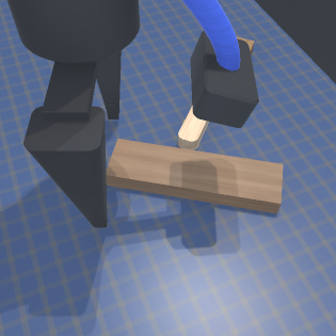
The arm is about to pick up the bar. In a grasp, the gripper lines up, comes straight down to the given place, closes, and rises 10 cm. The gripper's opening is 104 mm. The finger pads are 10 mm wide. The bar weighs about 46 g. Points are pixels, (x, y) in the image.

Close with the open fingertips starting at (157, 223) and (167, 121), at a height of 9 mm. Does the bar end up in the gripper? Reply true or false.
true
